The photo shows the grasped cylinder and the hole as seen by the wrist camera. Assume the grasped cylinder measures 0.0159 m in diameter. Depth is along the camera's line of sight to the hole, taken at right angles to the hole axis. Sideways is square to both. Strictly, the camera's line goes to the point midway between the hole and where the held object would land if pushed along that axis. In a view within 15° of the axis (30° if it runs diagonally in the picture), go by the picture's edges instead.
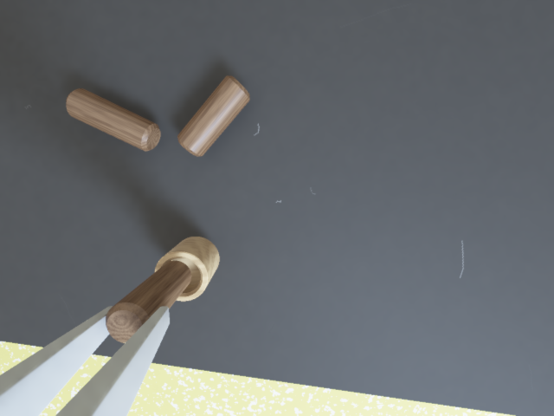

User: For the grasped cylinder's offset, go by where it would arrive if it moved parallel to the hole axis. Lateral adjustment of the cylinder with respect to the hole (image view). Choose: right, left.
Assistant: Right
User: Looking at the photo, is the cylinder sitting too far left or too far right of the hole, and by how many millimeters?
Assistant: Too far left, 2.4 mm
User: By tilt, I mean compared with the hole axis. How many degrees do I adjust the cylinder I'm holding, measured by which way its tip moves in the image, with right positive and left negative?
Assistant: -2°
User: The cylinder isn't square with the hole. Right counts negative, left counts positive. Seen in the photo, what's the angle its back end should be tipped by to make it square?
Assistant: -2°
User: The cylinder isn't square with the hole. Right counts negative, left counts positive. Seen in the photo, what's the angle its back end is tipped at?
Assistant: 2°
